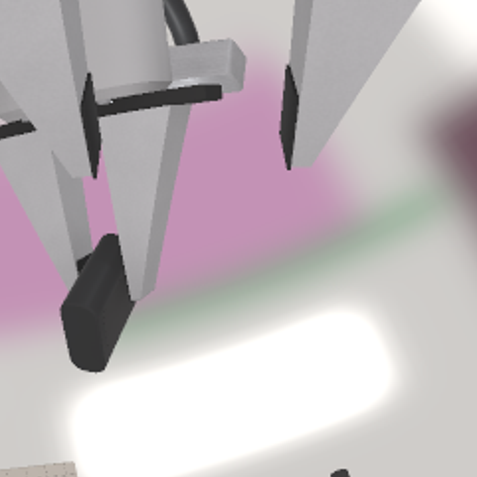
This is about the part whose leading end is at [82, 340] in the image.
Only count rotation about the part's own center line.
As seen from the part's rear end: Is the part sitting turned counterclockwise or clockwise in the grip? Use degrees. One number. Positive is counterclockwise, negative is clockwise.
17
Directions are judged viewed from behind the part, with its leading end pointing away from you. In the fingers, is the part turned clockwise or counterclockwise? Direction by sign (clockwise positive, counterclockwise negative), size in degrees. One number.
-17
